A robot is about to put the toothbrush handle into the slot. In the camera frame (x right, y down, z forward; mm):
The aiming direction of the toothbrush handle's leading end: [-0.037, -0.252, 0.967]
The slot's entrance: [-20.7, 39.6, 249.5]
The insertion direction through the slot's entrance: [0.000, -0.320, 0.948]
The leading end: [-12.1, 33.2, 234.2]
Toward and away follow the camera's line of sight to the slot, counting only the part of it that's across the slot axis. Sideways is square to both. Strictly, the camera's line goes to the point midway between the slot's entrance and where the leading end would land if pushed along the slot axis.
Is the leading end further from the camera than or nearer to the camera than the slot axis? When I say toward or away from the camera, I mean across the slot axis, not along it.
nearer
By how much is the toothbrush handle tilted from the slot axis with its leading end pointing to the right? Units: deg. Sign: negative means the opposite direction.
-1.5
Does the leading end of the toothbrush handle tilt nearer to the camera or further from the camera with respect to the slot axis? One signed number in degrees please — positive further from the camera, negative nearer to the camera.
4.3
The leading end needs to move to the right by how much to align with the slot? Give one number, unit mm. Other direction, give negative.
-7
